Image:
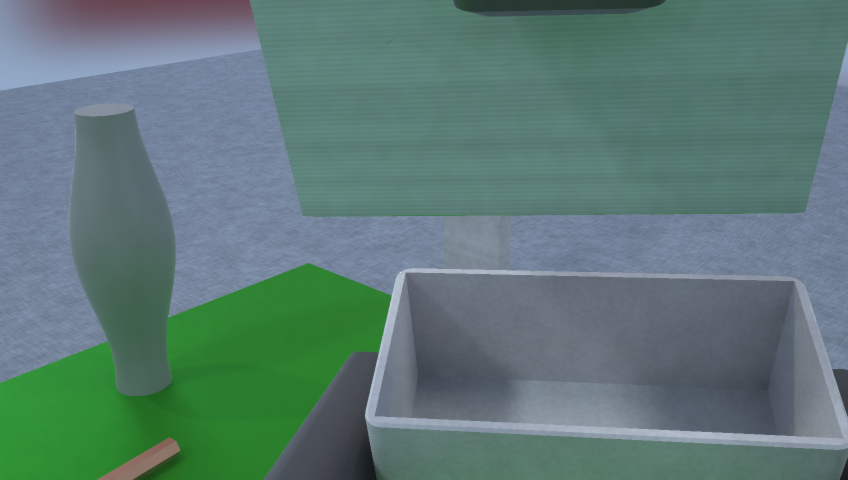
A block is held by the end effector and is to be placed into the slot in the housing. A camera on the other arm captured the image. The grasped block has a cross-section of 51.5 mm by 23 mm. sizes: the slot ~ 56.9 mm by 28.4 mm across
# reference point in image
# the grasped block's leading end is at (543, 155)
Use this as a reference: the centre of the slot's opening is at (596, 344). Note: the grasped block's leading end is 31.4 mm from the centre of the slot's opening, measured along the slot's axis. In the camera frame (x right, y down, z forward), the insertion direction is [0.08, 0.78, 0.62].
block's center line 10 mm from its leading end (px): (543, 79)
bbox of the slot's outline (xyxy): [374, 272, 843, 438]
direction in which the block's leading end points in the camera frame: [0.10, 0.75, 0.66]
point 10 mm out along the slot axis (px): (599, 290)
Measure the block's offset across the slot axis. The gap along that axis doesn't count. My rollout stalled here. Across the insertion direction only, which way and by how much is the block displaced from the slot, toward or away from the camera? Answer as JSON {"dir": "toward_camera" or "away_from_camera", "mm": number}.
{"dir": "toward_camera", "mm": 1}
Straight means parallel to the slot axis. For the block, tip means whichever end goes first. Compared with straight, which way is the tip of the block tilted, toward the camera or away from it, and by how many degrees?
Away from the camera, 3°
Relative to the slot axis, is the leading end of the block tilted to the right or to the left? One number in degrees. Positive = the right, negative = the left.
1
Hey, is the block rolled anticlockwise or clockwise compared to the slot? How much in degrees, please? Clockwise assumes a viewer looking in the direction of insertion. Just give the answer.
1 degree anticlockwise
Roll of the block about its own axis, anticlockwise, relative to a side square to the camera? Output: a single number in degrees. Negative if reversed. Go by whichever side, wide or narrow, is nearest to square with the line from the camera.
0
